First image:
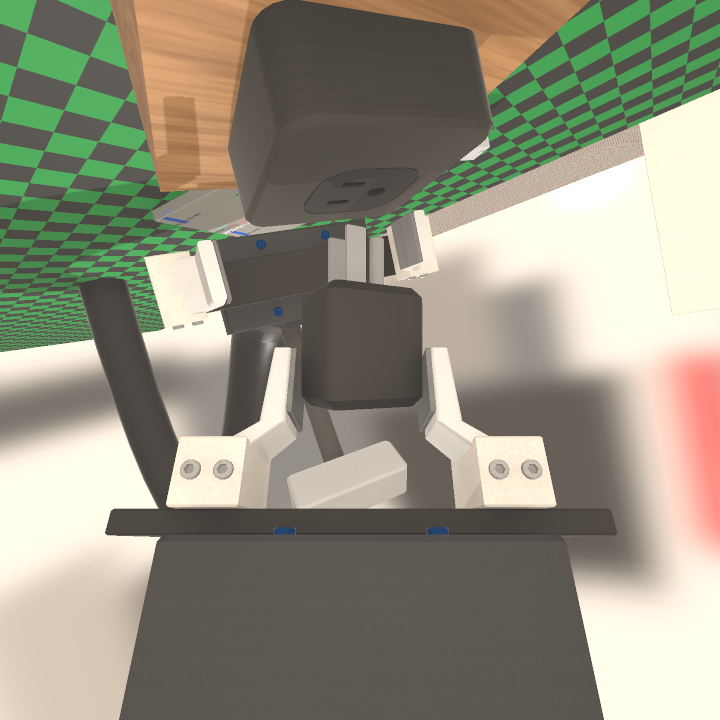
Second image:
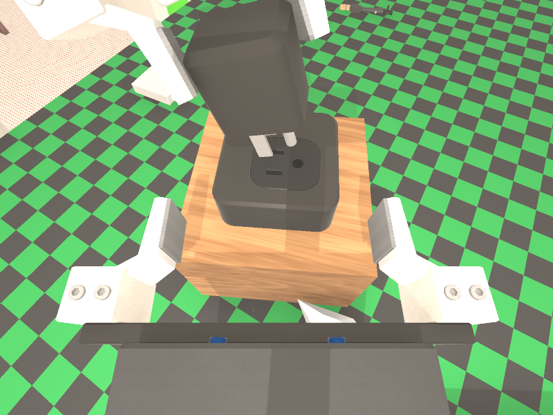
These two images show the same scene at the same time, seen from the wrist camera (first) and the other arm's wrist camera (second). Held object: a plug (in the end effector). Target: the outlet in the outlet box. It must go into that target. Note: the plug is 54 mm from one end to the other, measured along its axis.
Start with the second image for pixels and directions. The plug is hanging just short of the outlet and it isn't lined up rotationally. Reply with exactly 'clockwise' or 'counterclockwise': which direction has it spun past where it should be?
clockwise
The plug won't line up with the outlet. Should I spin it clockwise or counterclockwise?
Spin it 3.0° counterclockwise.
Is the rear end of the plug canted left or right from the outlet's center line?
left
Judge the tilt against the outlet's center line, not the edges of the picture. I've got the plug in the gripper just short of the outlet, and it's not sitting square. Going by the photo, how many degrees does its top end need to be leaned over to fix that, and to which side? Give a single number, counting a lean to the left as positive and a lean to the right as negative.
-14.3°
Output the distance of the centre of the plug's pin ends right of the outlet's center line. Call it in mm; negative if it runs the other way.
-3.2
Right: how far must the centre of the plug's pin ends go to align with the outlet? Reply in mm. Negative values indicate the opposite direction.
+3.2
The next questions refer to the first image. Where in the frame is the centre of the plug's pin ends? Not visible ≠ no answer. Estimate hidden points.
(360, 235)
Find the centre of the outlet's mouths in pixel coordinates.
(360, 193)
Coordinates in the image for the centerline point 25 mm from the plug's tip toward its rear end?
(360, 313)
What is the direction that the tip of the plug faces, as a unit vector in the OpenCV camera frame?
[0.00, -1.00, 0.03]
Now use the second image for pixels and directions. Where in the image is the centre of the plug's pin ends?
(279, 144)
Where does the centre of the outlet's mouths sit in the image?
(285, 162)
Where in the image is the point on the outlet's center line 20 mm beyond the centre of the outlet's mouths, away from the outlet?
(286, 133)
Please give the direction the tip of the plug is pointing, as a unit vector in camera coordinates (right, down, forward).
[0.26, 0.48, 0.84]
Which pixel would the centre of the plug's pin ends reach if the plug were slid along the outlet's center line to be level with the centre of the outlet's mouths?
(279, 162)
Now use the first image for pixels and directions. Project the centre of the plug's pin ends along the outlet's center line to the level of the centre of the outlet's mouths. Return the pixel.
(351, 193)
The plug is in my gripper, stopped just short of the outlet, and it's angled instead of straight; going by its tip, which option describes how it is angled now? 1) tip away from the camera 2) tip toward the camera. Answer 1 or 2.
1
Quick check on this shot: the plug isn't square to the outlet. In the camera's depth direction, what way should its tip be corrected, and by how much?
Toward the camera, 6.7°
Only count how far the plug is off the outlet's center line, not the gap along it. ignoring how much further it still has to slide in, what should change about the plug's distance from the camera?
make it farther
